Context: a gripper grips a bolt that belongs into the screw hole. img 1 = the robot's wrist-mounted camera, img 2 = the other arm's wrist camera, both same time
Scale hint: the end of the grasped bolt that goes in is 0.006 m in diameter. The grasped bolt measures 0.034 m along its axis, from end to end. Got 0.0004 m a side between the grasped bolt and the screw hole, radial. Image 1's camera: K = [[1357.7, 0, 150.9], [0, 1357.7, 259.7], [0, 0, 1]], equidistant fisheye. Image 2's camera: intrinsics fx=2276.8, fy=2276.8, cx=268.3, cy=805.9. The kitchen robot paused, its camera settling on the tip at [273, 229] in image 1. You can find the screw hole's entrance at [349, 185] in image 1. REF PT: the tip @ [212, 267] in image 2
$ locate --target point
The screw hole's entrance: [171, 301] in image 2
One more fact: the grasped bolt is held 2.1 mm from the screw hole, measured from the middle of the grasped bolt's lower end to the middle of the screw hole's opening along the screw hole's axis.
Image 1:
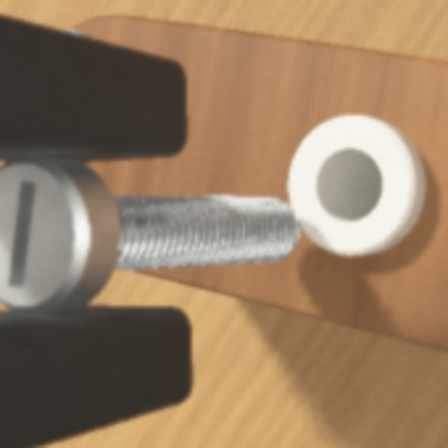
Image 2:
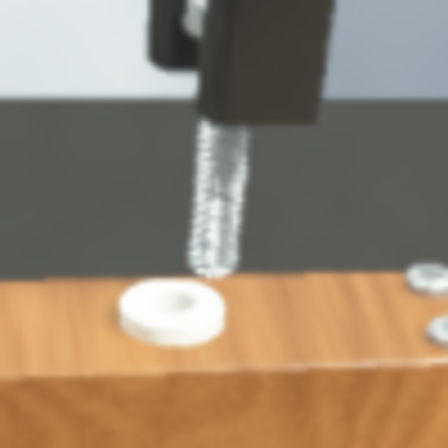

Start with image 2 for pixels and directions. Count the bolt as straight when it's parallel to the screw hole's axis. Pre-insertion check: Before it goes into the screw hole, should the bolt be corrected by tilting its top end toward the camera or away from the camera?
Its top end should be tilted 3° toward the camera.
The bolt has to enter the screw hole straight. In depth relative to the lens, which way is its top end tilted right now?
Away from the lens
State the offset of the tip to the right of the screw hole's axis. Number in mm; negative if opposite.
5
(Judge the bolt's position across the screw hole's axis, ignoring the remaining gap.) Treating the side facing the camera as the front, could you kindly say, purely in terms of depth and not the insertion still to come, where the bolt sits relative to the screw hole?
Behind it
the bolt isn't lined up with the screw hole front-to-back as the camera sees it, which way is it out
back, away from the camera
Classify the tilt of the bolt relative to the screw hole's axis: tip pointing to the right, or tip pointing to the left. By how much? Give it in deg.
4° left
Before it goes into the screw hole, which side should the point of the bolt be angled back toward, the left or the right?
It should be angled back toward the right.
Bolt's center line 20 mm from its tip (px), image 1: [141, 232]
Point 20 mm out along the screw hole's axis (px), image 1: [243, 173]
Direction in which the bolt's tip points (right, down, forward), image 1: [0.60, -0.03, 0.80]
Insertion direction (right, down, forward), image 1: [0.54, -0.01, 0.84]
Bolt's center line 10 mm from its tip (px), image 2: [219, 191]
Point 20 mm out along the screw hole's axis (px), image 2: [173, 148]
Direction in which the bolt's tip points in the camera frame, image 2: [-0.10, 0.81, 0.58]
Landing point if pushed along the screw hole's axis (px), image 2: [211, 282]
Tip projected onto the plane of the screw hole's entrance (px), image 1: [283, 230]
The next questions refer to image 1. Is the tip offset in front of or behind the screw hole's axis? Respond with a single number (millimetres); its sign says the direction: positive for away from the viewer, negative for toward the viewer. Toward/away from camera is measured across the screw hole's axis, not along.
6
